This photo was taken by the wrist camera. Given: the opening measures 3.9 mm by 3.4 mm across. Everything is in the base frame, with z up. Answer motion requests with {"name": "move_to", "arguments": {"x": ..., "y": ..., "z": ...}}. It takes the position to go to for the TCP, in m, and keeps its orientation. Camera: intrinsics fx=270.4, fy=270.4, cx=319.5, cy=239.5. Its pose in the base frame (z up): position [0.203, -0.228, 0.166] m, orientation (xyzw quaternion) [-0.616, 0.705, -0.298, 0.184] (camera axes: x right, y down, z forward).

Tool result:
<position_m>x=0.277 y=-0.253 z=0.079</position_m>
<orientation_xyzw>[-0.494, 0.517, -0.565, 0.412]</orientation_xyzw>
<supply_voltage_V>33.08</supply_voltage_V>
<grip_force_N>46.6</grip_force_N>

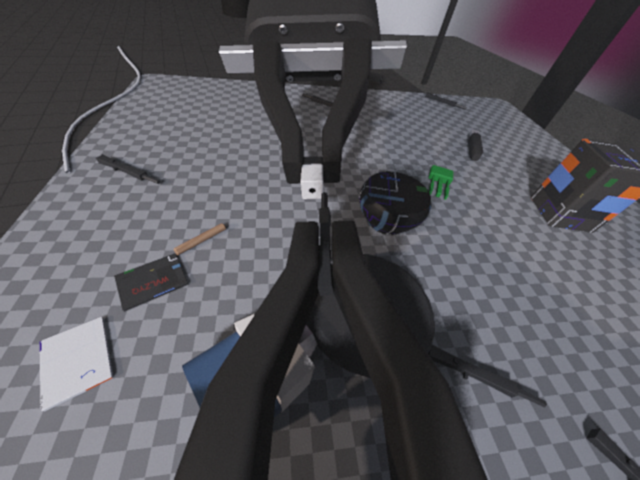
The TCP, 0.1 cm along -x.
{"name": "move_to", "arguments": {"x": 0.276, "y": -0.253, "z": 0.079}}
